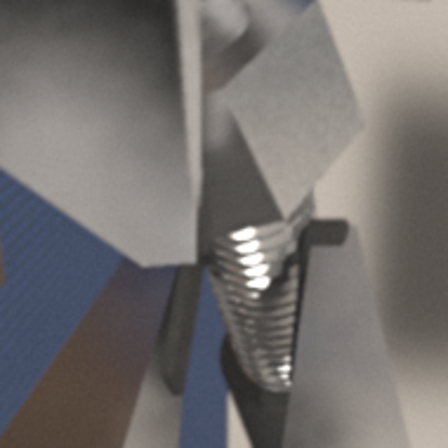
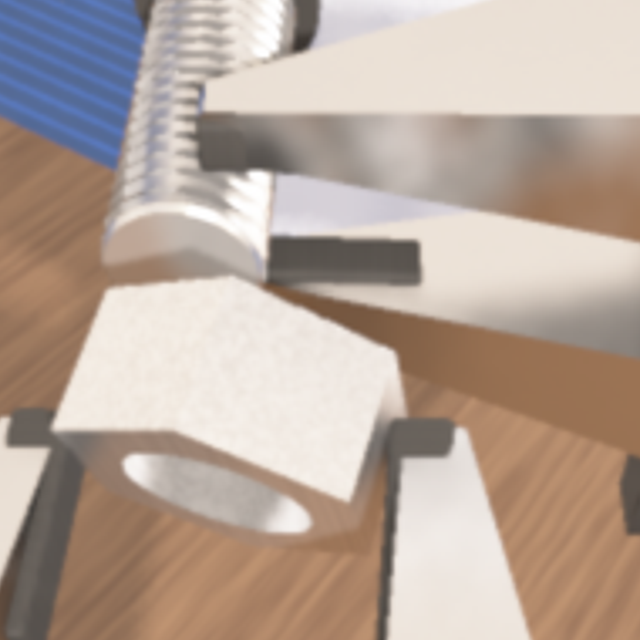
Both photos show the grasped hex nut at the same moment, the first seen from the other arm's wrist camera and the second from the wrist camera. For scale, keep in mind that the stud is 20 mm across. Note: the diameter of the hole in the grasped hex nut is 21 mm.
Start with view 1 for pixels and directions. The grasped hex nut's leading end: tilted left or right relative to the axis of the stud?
right

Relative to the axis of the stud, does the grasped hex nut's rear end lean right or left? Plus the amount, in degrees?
12° left

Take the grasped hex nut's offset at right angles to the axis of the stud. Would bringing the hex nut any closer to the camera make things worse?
Yes

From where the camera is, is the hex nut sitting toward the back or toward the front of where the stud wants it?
front

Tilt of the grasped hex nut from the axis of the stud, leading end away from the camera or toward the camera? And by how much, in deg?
19° toward
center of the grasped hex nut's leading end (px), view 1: (227, 163)
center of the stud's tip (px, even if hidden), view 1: (244, 173)
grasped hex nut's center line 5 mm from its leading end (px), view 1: (210, 130)
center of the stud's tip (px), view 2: (182, 269)
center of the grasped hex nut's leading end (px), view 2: (266, 357)
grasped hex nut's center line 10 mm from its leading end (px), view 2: (238, 437)
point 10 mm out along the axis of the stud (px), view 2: (171, 331)
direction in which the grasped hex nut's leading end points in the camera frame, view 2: [0.26, -0.92, 0.31]
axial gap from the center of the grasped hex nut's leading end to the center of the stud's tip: 14.7 mm
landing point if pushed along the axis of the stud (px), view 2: (276, 264)
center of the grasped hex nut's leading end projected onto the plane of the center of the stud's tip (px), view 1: (246, 234)
